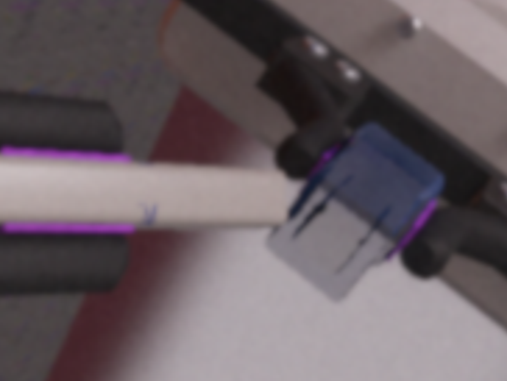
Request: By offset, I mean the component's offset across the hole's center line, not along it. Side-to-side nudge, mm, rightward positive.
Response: 7.2 mm
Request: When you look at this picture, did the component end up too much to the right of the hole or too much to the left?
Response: left
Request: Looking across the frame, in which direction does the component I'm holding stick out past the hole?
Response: To the left.
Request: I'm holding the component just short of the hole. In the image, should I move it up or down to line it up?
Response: down
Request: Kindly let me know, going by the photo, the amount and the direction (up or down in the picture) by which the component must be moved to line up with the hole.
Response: Down, 6.0 mm
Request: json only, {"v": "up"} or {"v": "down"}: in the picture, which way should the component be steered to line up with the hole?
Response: {"v": "down"}
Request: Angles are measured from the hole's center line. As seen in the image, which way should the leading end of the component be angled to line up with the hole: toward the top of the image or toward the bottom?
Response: top
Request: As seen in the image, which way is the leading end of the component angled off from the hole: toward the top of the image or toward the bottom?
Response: bottom
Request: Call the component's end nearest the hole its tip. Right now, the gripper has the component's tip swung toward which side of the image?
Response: Right
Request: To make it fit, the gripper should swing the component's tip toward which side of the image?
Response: Left
